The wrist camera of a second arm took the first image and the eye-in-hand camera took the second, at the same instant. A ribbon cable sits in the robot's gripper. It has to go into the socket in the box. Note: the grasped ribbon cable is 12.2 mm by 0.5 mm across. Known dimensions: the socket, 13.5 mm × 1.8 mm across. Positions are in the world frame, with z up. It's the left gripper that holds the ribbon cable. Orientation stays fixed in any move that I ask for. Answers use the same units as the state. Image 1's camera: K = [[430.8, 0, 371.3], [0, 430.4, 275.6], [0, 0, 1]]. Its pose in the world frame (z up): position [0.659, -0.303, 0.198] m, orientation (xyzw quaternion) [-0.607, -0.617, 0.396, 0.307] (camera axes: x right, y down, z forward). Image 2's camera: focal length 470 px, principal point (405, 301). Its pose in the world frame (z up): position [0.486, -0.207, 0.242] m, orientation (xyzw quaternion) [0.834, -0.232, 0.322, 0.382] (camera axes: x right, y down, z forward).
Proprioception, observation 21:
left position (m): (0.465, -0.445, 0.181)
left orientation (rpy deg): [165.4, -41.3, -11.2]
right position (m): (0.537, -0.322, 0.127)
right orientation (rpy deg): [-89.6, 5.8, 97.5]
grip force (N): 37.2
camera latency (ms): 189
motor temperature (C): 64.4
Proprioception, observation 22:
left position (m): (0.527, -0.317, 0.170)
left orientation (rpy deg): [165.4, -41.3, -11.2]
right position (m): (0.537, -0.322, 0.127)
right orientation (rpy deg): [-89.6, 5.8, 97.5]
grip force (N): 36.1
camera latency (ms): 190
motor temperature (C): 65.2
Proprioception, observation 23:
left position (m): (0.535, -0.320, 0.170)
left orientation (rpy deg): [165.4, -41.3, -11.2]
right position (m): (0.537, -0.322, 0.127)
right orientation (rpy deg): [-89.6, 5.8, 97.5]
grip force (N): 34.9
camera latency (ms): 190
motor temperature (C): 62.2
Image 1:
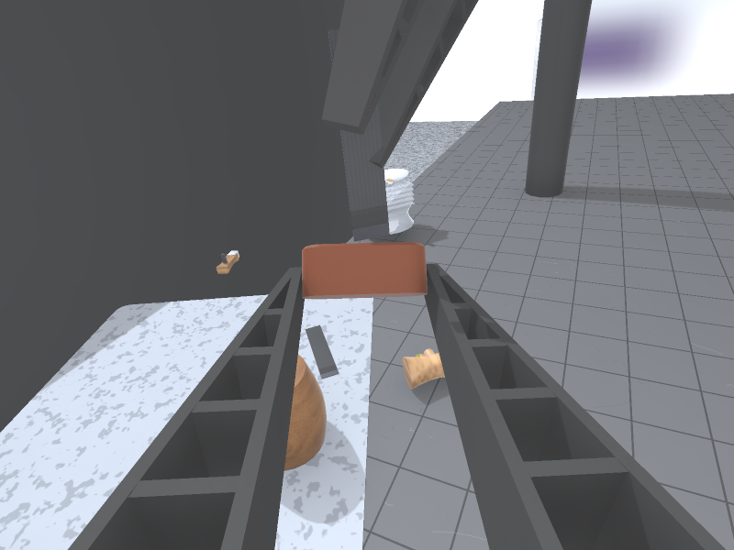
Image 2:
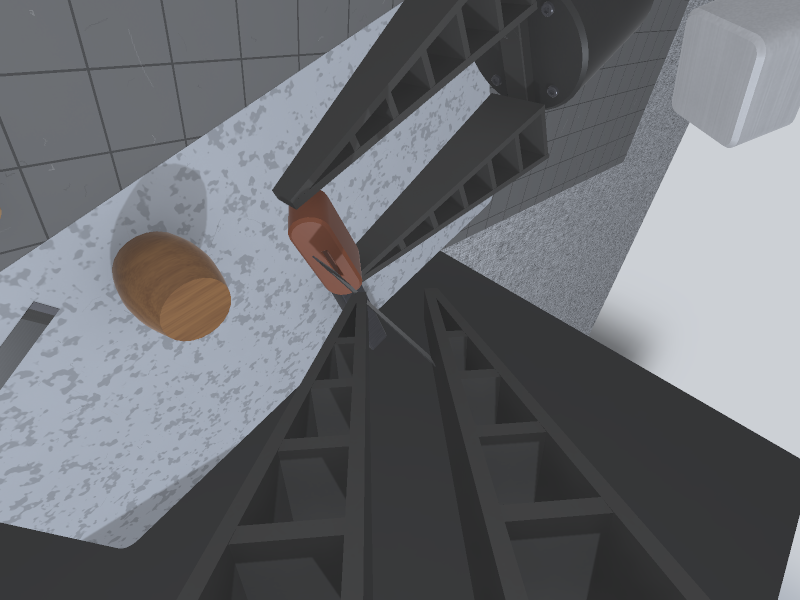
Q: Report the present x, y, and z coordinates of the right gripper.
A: (0.537, -0.322, 0.127)
